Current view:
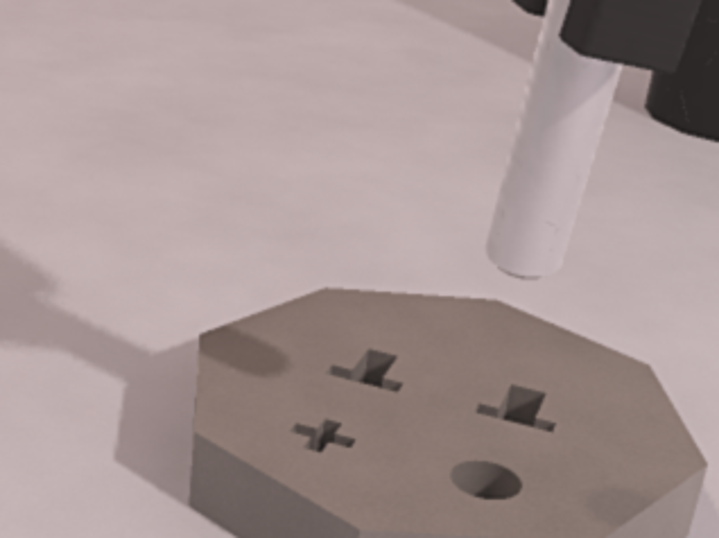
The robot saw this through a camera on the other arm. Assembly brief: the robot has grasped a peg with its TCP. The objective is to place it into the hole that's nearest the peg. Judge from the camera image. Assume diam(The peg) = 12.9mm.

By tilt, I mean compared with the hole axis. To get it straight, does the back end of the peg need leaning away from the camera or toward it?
Away from the camera

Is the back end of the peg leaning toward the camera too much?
Yes

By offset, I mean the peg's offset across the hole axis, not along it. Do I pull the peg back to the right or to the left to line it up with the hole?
right

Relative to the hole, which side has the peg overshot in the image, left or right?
Left

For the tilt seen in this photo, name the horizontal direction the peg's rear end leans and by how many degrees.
Right, 4.2°

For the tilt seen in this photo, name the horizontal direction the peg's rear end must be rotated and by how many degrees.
Left, 4.2°

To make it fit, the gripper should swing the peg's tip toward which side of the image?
Right
